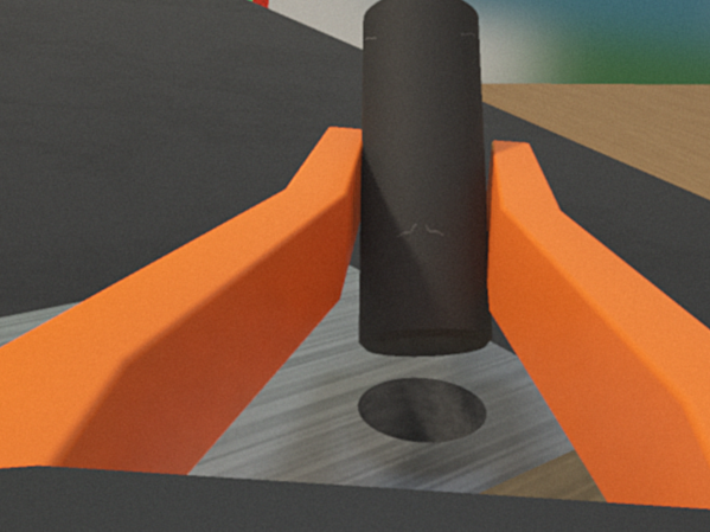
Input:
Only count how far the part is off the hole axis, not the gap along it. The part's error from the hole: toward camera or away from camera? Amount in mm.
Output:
Toward camera, 8.4 mm.
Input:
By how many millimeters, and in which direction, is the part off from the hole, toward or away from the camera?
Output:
8.4 mm toward the camera
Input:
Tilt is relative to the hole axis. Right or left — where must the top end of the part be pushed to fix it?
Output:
It must be pushed to the right.
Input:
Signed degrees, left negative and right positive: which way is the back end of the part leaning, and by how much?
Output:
-6°
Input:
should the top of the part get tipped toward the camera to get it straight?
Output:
yes
